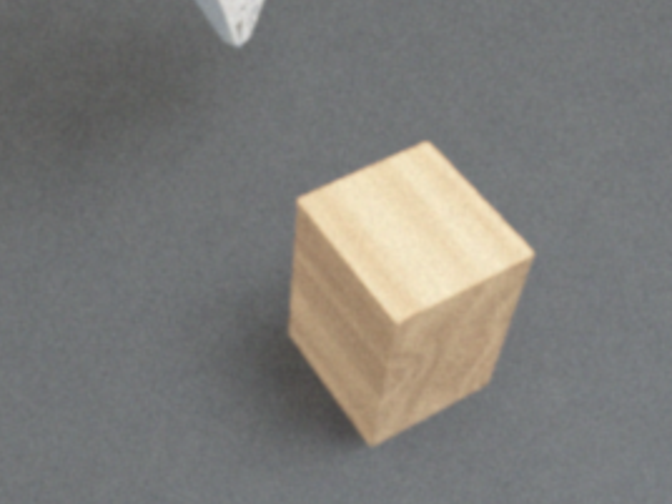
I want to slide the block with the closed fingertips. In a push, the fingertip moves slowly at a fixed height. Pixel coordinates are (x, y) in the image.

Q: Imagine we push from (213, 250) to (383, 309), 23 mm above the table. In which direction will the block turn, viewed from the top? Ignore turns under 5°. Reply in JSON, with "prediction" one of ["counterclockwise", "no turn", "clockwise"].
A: {"prediction": "counterclockwise"}
